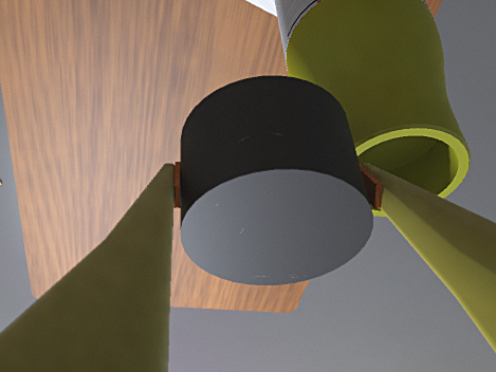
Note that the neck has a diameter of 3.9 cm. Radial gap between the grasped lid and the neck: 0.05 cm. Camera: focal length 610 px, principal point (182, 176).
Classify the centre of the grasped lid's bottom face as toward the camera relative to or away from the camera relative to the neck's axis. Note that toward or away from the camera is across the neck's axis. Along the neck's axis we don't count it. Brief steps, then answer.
Leading end at (263, 140), neck at (399, 175)
Gap along the axis ≈ 1.5 mm
Pushed straight on, it lands at (263, 136)
Its miss has a component of 68.1 px toward the camera
Scale that way ≈ 2.44 px/mm
Offset = 68.1 / 2.44 = 27.9 mm
Answer: toward
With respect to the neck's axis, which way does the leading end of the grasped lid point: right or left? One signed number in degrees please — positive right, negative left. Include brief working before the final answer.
Leading end at (263, 140)
30 mm back along its center line: (275, 231)
If it were straight, that would be at (275, 231)
The difference has a component of 0.0 px left
At about 4.31 px/mm, that's 0.0 / 4.31 = 0.0 mm
Its back end leans asin(0.0 / 30) = 0° that way
Answer: 0
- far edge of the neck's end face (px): (404, 214)
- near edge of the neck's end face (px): (394, 131)
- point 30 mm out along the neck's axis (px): (427, 263)
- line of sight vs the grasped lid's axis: 45°
